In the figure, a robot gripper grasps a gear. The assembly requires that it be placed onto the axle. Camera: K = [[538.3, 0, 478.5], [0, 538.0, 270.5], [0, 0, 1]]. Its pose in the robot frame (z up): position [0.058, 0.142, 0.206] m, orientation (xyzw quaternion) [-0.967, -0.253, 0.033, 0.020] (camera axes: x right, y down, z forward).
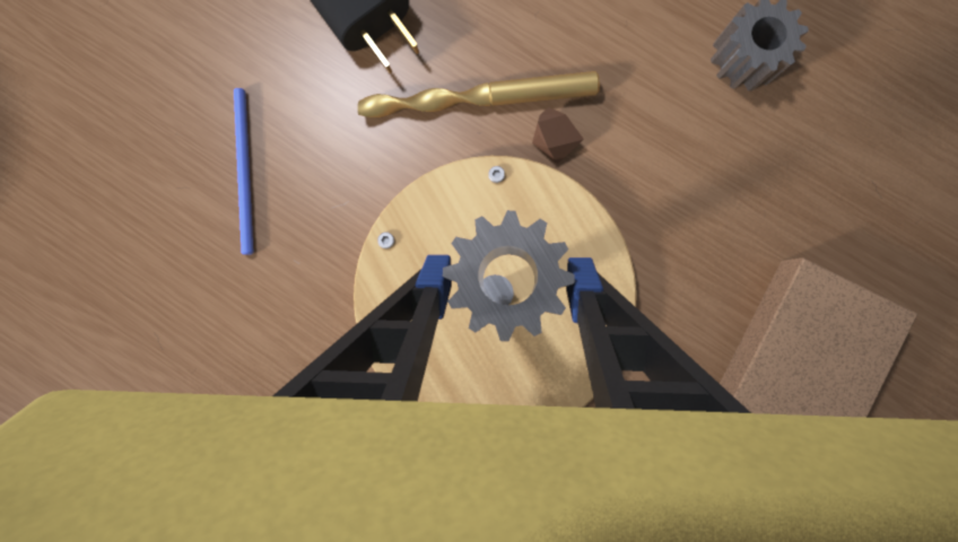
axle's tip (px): x=495, y=292
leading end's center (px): x=508, y=280
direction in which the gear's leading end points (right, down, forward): [0.06, 0.07, 1.00]
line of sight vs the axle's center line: 2°

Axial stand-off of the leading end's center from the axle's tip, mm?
Unclear from nearly end-on: probably 14 to 30 mm. A look from the side would settle it.
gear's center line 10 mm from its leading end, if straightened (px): x=508, y=278
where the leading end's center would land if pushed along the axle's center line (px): x=508, y=283

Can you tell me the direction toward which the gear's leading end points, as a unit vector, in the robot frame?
[0.02, -0.01, -1.00]

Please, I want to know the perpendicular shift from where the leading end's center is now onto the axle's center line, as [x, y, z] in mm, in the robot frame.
[-2.0, -4.1, 0.0]

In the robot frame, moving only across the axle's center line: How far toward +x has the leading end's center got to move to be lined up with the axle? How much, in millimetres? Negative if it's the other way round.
-2

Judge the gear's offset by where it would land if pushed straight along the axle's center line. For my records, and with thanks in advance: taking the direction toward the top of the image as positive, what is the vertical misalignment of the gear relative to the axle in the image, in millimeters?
+3 mm

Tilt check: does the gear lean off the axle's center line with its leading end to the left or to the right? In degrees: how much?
1° right

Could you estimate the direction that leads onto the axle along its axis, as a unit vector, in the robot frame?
[0.00, 0.00, -1.00]
